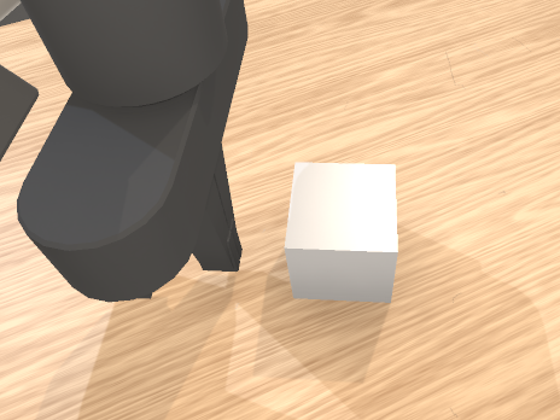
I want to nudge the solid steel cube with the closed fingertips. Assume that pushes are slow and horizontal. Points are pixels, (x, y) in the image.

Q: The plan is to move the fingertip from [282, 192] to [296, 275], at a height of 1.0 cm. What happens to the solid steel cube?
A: It slides, and turns counterclockwise by about 10° (seen from above).
